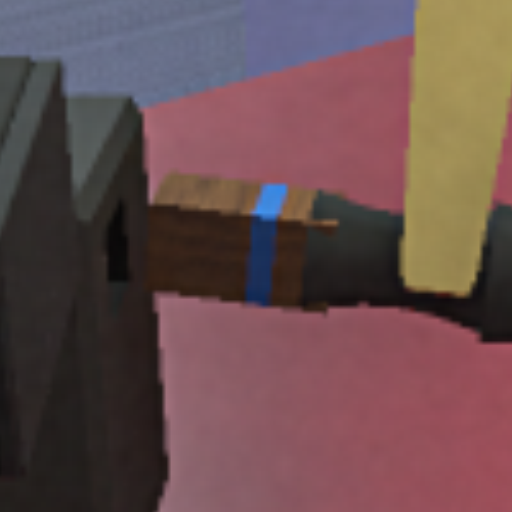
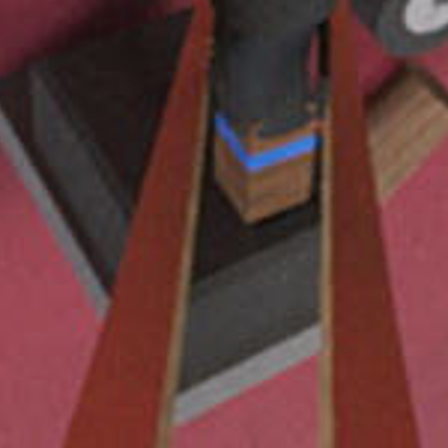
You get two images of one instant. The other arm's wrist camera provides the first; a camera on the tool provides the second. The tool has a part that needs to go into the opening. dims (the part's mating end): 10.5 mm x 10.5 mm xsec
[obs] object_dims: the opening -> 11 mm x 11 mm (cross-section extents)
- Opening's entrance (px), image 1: [117, 257]
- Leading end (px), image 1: [155, 230]
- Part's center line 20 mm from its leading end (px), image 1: [332, 252]
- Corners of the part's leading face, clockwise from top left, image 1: [166, 174], [160, 255], [144, 288], [149, 203]
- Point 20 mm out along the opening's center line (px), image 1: [297, 258]
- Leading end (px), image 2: [261, 189]
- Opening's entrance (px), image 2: [269, 187]
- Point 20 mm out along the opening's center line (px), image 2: [283, 104]
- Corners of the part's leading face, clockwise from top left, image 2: [216, 178], [274, 157], [306, 200], [247, 223]
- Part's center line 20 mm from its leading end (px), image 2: [267, 92]
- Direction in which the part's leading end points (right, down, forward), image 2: [-0.07, 0.80, 0.59]
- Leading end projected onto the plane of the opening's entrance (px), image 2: [258, 204]
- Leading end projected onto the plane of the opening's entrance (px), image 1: [121, 230]
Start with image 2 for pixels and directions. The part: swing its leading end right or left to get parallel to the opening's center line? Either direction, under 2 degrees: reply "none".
Left
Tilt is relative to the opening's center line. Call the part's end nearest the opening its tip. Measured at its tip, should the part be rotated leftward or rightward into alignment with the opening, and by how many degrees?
Leftward, 4°
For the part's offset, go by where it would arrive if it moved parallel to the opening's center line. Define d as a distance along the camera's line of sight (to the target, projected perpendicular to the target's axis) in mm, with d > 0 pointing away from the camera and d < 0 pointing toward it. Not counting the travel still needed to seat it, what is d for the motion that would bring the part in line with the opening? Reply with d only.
3
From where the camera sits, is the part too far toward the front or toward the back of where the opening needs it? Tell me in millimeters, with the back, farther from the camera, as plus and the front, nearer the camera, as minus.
-3 mm
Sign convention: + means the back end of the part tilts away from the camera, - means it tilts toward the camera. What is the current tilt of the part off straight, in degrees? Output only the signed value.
+6
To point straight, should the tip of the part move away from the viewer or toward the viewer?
away
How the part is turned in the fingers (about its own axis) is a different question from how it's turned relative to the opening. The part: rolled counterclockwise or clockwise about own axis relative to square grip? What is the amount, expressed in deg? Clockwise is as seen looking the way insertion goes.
31 degrees counterclockwise
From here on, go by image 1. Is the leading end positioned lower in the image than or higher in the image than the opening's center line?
Higher
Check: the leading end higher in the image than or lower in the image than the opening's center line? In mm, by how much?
3 mm higher
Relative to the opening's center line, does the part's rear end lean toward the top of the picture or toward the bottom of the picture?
Down
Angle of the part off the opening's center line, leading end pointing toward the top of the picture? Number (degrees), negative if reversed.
+7
